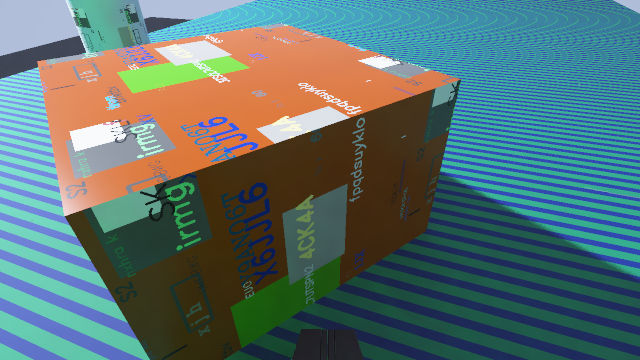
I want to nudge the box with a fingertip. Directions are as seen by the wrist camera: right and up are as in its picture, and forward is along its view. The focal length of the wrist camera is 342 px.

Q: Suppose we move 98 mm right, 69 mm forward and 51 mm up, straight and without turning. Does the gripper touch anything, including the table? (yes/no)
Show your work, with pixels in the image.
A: Path of the gripper's tip: (327, 341) to (490, 201)
Height above the table: 9 mm to 9 mm
Nothing is in the way.
Answer: no
